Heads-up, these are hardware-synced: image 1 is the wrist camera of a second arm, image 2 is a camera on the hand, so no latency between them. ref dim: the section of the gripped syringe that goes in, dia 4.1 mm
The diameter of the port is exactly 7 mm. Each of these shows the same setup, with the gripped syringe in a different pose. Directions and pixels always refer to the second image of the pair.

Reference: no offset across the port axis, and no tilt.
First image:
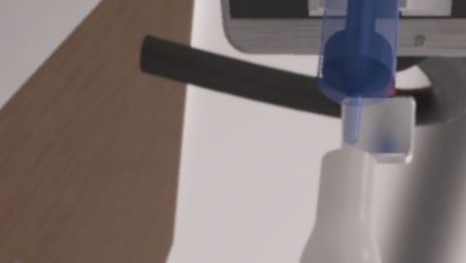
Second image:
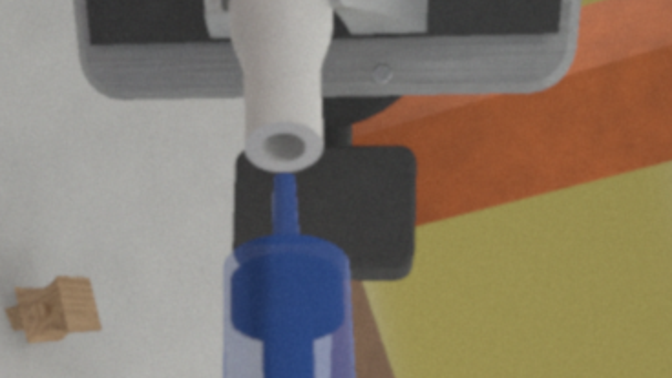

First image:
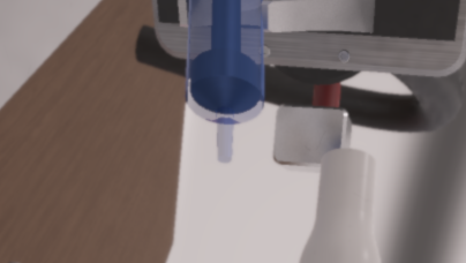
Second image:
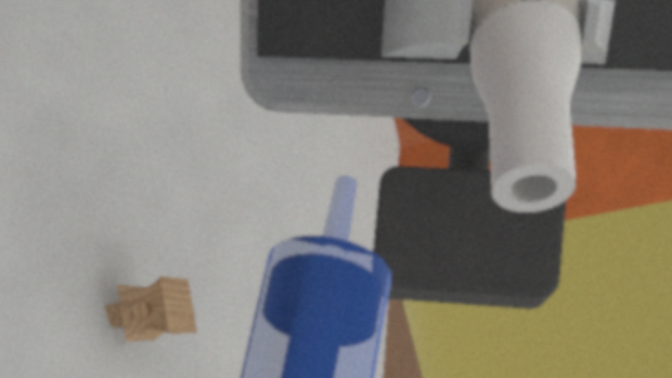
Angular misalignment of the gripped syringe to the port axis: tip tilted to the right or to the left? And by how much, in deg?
Right, 8°

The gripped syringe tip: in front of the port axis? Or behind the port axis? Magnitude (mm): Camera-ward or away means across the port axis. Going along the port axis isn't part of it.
In front, 5.0 mm
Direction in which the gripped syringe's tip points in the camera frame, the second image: [0.19, -0.91, 0.36]

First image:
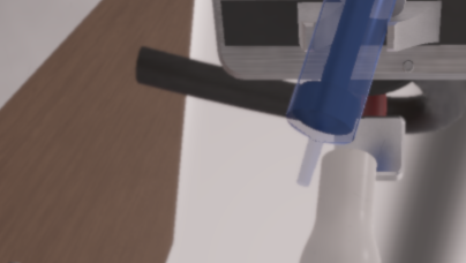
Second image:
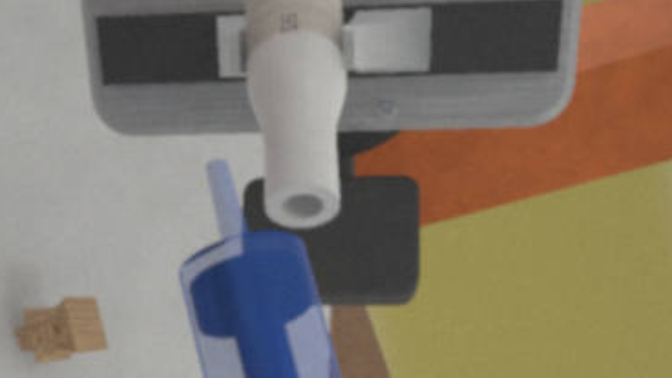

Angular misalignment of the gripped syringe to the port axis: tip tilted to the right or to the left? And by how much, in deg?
Left, 13°

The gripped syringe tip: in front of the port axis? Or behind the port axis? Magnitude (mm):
In front, 15.2 mm
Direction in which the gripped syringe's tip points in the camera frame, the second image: [-0.25, -0.94, 0.22]
